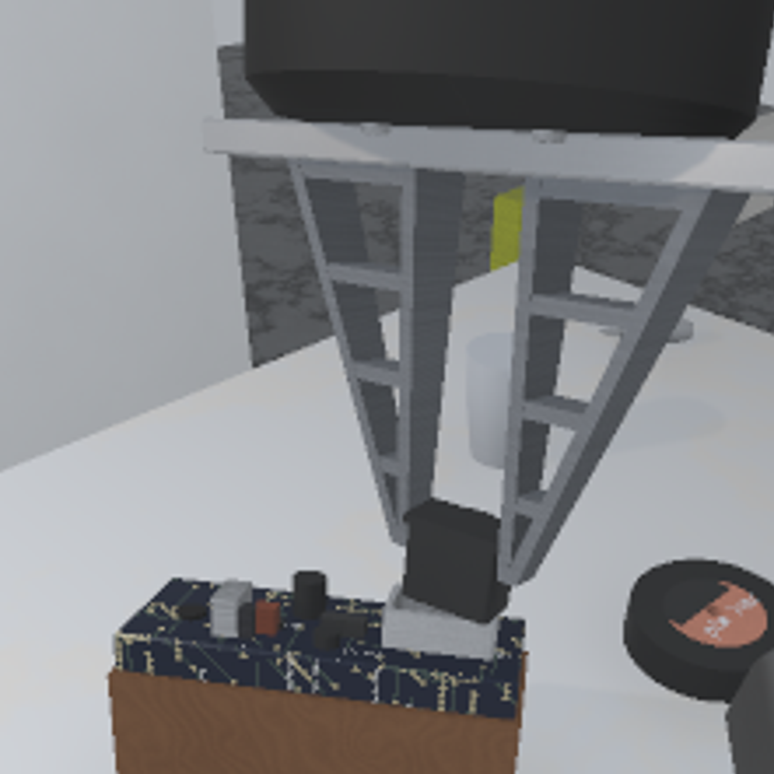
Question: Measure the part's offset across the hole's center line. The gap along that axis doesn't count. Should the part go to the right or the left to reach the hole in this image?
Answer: The left
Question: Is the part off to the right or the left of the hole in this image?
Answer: The right
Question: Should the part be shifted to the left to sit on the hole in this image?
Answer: Yes
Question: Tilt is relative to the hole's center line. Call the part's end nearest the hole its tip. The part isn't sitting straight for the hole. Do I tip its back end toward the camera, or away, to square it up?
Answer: Away
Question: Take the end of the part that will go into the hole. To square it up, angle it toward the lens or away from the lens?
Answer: Toward the lens
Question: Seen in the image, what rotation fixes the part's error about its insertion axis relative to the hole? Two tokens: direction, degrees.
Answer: anticlockwise 22.0
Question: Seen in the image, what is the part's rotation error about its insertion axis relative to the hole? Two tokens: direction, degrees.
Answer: clockwise 22.0
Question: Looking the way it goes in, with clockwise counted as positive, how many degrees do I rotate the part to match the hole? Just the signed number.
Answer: -22.0
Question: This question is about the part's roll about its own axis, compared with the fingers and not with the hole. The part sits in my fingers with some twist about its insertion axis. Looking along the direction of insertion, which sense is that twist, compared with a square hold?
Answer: Counterclockwise
